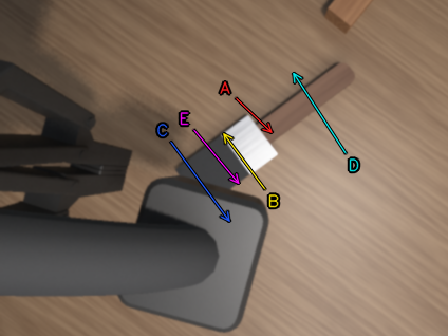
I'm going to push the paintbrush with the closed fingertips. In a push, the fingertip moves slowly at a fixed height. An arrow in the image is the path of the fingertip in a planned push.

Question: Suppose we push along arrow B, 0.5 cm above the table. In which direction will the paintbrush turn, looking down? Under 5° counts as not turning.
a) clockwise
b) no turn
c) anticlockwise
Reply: a
